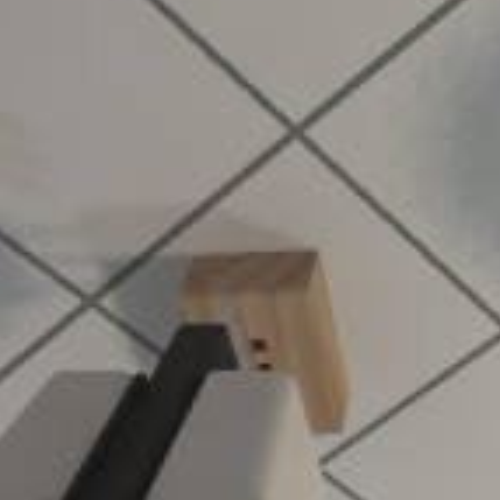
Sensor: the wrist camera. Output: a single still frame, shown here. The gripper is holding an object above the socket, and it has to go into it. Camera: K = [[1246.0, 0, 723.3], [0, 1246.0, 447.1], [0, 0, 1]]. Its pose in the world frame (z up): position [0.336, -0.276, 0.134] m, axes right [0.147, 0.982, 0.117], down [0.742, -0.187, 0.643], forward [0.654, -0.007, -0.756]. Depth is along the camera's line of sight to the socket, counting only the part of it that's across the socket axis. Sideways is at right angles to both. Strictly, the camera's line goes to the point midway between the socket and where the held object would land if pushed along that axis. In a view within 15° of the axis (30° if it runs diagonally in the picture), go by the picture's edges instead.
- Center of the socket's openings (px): (263, 369)
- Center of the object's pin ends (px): (238, 329)
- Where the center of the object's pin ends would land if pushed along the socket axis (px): (249, 293)
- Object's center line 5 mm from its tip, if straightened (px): (229, 356)

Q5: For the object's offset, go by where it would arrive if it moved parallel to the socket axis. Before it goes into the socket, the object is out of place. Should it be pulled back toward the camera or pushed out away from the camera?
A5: Pushed out

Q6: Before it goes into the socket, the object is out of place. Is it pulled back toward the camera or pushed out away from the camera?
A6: Pulled back

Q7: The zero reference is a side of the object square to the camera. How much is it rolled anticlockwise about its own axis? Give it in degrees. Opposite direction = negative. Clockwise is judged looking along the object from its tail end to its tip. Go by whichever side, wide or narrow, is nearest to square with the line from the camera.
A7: +34

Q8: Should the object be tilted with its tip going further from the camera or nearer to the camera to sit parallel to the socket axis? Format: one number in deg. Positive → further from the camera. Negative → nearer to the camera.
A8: +3

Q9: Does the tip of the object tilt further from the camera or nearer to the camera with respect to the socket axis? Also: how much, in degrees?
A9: 3 deg nearer

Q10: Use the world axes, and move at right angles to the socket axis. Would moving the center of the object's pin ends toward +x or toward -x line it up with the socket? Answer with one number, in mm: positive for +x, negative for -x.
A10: +10.4

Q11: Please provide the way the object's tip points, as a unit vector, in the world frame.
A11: [0.01, 0.12, -0.99]

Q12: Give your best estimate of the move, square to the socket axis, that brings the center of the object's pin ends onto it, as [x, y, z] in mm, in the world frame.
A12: [10.4, -2.5, 0.0]

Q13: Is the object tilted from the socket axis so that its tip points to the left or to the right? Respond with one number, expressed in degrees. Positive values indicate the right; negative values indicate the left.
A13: +6

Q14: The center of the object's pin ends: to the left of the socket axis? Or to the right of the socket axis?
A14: Left

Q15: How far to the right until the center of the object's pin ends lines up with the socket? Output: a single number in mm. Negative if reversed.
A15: +3.8
